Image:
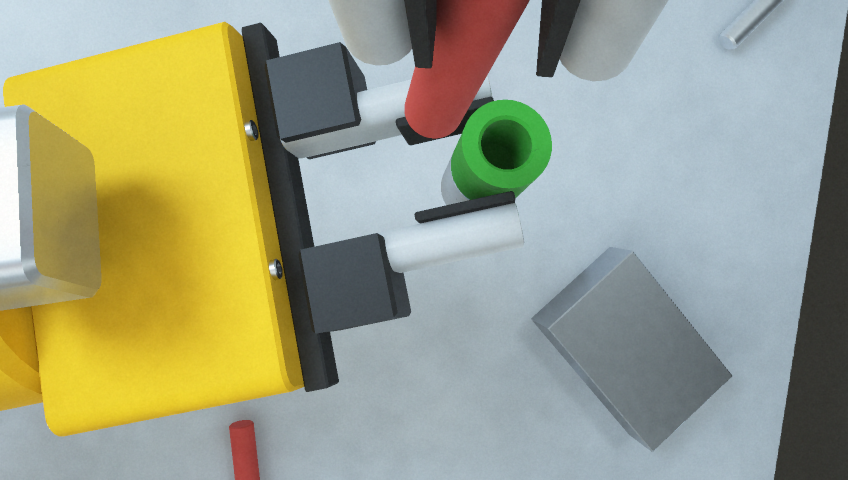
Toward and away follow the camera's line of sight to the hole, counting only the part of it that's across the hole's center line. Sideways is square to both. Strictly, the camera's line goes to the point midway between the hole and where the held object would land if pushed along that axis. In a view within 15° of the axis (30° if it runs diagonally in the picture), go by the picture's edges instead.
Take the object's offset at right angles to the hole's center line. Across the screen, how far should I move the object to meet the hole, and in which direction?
16.6 mm to the right

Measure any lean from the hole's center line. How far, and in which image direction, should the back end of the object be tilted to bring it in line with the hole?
2.3° to the left

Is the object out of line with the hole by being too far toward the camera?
Yes

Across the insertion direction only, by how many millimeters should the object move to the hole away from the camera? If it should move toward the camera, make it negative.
+9.7 mm

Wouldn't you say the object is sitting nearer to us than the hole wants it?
Yes
